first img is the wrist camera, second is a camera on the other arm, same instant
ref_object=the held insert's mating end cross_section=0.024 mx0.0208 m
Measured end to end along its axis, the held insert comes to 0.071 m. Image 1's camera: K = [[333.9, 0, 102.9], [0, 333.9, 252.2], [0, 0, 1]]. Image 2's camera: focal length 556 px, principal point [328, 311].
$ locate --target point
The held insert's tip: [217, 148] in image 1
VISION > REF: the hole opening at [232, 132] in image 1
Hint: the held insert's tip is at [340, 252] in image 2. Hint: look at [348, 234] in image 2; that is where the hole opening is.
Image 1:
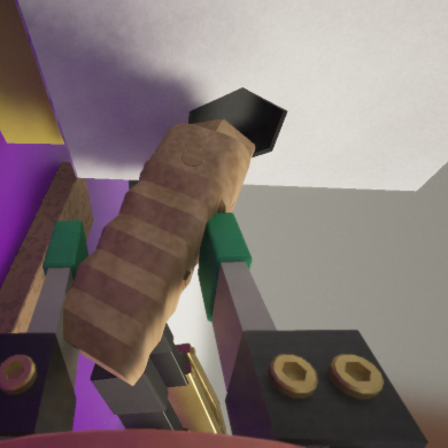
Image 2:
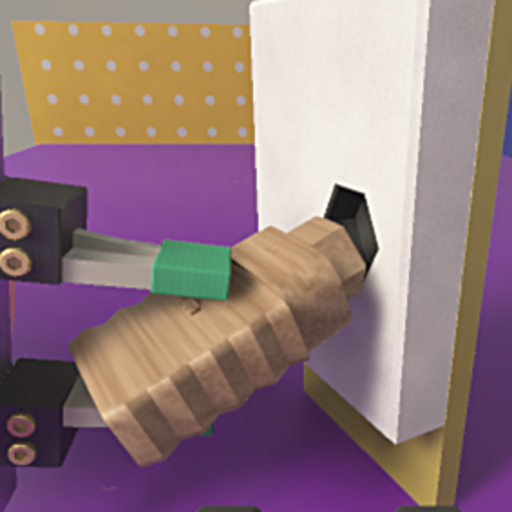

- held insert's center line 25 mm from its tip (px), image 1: [180, 212]
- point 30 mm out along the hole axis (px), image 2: [248, 250]
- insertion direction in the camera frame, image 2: [0.86, -0.20, 0.47]
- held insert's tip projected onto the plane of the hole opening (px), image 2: [352, 250]
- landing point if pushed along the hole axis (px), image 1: [217, 138]

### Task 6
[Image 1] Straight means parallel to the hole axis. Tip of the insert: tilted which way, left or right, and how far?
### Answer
21° to the right

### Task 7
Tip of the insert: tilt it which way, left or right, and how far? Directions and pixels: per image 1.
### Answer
21° to the left

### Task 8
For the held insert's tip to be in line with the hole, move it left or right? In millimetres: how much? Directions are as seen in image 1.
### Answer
right, 4.1 mm

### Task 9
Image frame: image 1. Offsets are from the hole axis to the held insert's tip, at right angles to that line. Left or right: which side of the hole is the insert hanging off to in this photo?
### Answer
left

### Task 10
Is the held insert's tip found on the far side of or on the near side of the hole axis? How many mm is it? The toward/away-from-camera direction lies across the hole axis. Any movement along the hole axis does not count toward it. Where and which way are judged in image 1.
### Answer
far side, 2.1 mm

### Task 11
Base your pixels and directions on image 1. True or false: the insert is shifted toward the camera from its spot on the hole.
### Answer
False

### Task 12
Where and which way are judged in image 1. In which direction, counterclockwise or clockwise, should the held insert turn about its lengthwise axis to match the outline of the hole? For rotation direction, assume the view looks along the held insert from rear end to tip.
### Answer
counterclockwise
